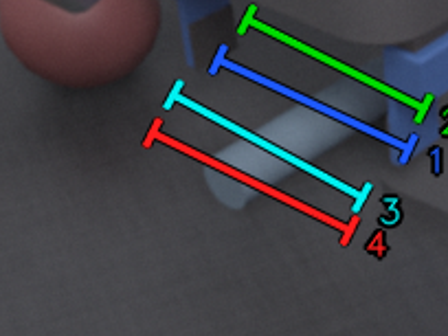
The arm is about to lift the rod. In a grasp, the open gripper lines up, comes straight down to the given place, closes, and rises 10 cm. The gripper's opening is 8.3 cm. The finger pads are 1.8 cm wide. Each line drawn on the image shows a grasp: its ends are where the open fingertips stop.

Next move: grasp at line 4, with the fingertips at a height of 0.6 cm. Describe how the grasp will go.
It's held firmly, and lifts cleanly.
